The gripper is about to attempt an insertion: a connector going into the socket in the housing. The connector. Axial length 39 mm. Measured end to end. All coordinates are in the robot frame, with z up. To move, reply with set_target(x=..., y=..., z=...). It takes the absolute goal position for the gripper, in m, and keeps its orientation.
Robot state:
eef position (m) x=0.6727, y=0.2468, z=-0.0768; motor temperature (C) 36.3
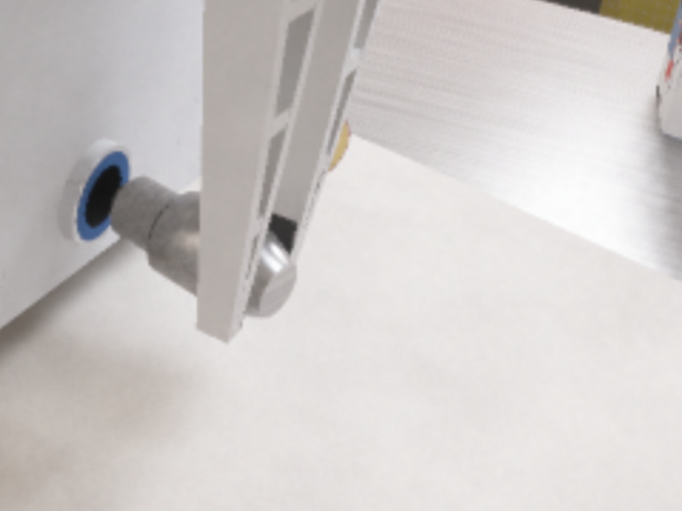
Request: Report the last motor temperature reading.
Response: 36.3 C
